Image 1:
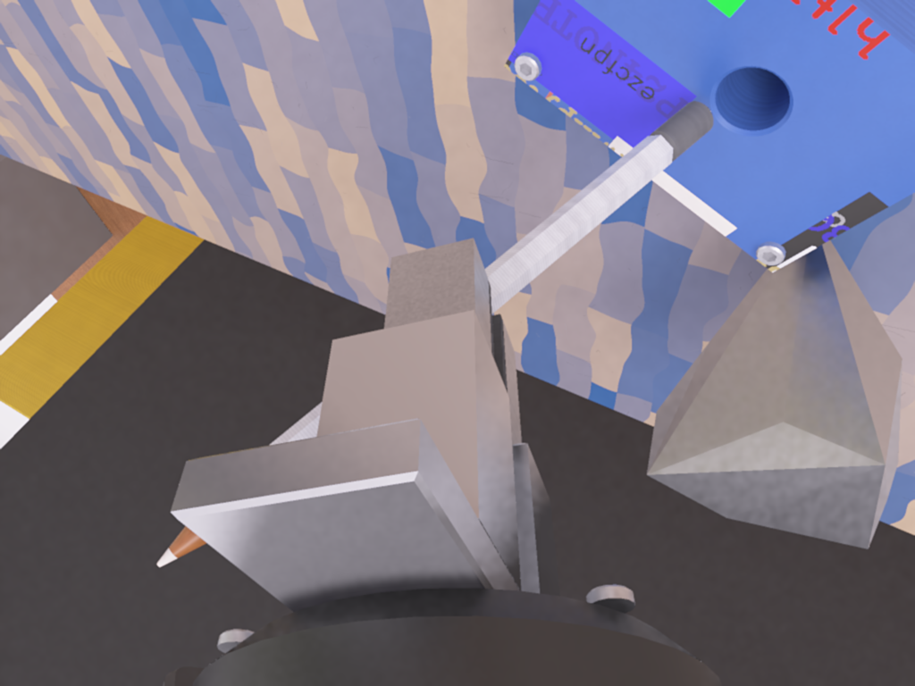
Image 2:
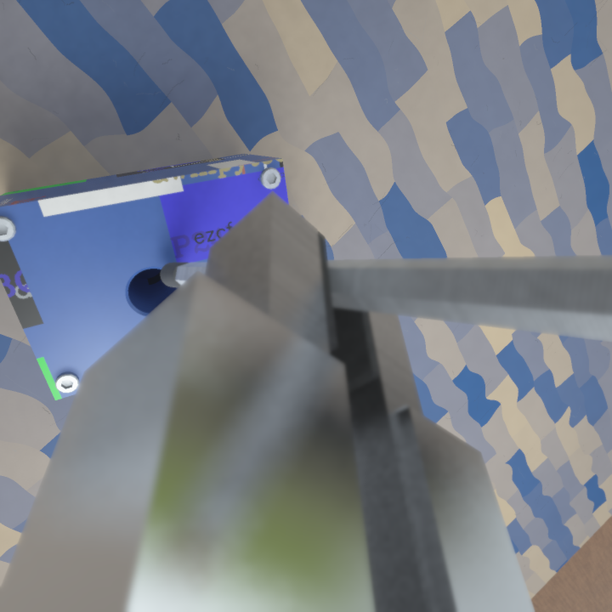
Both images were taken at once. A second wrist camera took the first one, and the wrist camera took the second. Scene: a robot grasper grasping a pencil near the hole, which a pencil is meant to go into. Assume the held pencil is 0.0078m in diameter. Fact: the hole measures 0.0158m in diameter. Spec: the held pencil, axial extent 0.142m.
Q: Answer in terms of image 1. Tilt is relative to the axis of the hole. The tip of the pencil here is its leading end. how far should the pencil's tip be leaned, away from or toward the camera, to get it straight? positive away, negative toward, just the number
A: +7°

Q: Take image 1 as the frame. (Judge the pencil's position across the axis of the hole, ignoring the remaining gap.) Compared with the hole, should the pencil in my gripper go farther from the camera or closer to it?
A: It should go closer to the camera.

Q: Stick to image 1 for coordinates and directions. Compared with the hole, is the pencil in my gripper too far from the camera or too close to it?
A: It's too far from the camera.

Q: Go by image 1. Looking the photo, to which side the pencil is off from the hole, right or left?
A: Left

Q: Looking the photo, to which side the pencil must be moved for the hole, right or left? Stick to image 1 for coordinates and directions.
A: Right

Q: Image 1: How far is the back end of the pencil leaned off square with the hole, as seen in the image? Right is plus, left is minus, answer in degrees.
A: -17°
